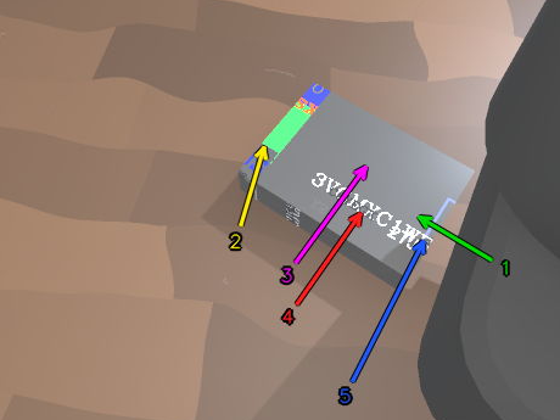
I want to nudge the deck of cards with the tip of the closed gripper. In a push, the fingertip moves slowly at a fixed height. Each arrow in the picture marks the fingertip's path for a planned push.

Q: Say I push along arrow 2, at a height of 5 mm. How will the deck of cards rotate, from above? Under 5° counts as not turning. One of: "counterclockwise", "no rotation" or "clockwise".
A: clockwise
